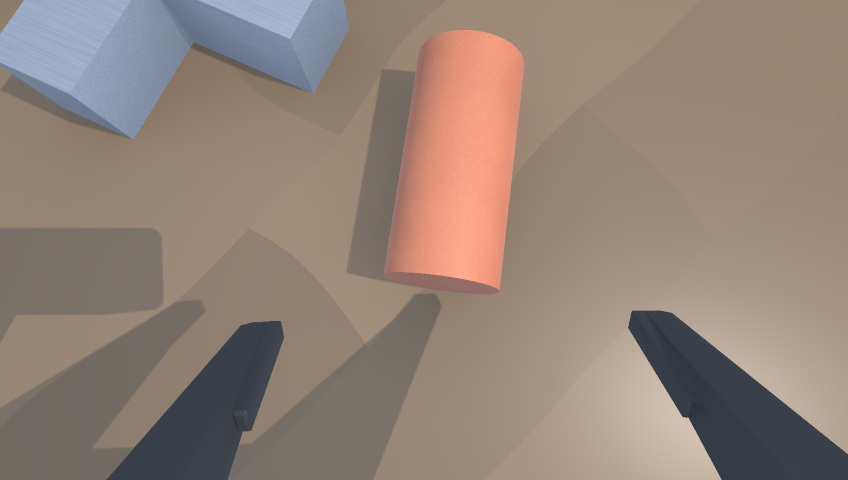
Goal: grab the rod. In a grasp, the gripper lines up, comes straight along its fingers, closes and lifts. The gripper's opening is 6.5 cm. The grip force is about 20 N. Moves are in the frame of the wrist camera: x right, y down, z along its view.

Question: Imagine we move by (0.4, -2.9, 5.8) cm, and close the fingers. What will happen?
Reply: It's held firmly, and lifts cleanly.

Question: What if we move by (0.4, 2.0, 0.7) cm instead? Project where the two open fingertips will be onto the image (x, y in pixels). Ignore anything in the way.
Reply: (312, 423) and (632, 413)

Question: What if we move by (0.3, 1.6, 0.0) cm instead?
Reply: (298, 415) and (645, 404)
